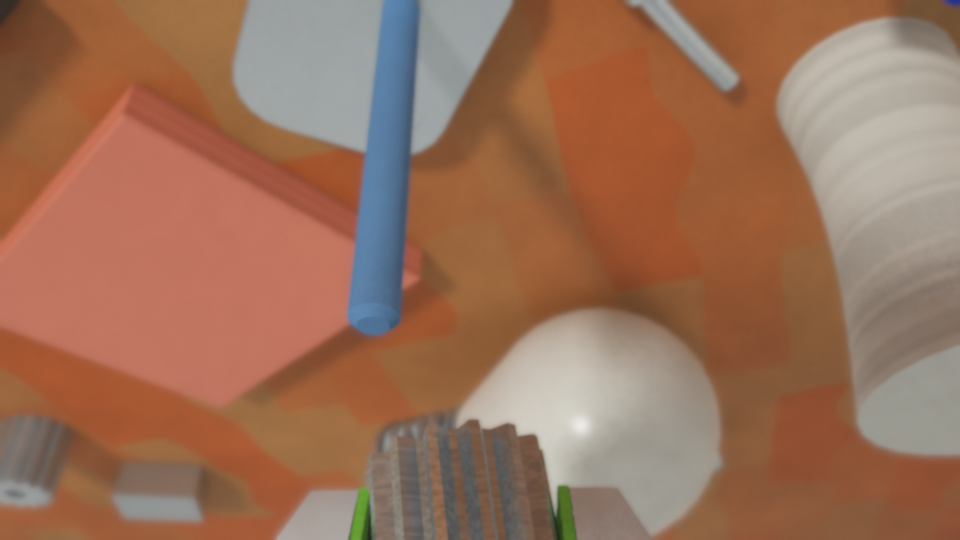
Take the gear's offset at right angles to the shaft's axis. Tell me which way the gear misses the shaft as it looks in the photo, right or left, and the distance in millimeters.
Right, 10.4 millimeters
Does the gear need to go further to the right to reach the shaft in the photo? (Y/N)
N
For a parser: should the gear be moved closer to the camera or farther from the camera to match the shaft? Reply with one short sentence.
It should be moved closer to the camera.
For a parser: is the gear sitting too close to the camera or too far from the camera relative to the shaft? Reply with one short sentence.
It is too far from the camera.
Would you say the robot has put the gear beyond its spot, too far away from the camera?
Yes
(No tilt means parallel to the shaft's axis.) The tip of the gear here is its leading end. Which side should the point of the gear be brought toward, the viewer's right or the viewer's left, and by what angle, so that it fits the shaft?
The viewer's right, 7°
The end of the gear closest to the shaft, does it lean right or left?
It leans left.
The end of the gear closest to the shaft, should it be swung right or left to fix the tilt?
It should be swung right.
